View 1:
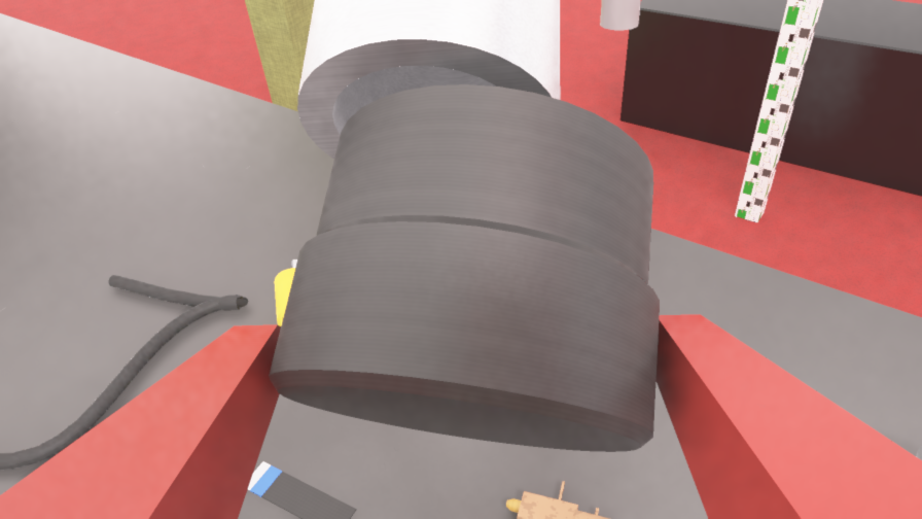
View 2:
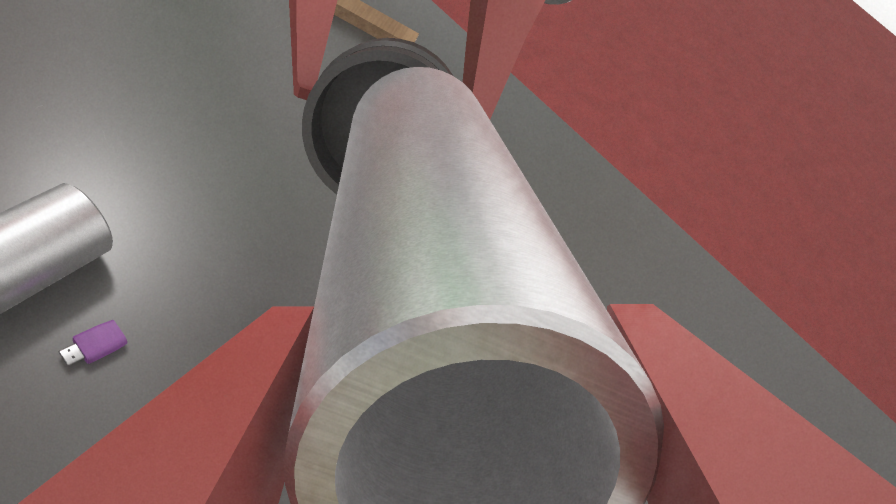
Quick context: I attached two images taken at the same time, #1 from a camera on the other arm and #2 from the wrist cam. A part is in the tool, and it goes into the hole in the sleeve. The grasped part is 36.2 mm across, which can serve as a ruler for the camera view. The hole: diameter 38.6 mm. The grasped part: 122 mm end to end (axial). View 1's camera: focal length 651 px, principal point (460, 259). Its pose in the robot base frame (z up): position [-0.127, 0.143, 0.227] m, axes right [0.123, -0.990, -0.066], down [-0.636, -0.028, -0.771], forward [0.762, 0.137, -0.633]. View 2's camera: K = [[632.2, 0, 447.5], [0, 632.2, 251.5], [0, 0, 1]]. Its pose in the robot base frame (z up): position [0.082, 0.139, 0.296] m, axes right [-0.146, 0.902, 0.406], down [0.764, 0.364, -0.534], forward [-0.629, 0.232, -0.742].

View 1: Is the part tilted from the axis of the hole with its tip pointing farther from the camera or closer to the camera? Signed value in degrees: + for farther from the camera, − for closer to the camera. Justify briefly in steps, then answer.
Tip at (429, 127)
20 mm back along its center line: (438, 15)
If it were straight, that would be at (451, 12)
The difference has a component of 4.4 px farther from the camera
At about 4.51 px/mm, that's 4.4 / 4.51 = 1.0 mm
Its back end leans asin(1.0 / 20) = 3° that way, so its tip points closer to the camera
Answer: -3
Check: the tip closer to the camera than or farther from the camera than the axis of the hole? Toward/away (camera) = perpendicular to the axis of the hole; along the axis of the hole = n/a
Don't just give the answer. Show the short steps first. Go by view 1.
Tip at (429, 127), hole at (492, 177)
Gap along the axis ≈ 4.6 mm
Pushed straight in, it lands at (423, 157)
Its miss has a component of 8.5 px closer to the camera
Scale that way ≈ 3.31 px/mm
Offset = 8.5 / 3.31 = 2.6 mm
Answer: Closer
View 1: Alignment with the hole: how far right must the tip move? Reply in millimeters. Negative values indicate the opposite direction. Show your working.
Tip at (429, 127), hole at (492, 177)
Gap along the axis ≈ 4.6 mm
Pushed straight in, it lands at (423, 157)
Its miss has a component of 71.5 px left
Scale that way ≈ 7.16 px/mm
Offset = 71.5 / 7.16 = 10.0 mm
Answer: 10.0
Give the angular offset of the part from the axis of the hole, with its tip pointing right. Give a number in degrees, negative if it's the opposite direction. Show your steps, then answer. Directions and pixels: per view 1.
Tip at (429, 127)
20 mm back along its center line: (438, 15)
If it were straight, that would be at (451, 12)
The difference has a component of 12.1 px left
At about 6.65 px/mm, that's 12.1 / 6.65 = 1.8 mm
Its back end leans asin(1.8 / 20) = 5° that way, so its tip points right
Answer: 5
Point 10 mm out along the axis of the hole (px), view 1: (501, 116)
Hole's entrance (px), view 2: (382, 133)
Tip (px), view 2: (419, 136)
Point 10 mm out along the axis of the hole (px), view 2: (378, 141)
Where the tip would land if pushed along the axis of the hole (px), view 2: (419, 133)
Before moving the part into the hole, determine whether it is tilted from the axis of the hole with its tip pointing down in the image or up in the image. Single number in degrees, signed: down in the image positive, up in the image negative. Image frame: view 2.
-4
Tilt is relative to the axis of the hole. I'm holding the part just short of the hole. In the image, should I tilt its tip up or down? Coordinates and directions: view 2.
Down
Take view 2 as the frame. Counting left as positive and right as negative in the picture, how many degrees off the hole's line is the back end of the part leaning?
-4°
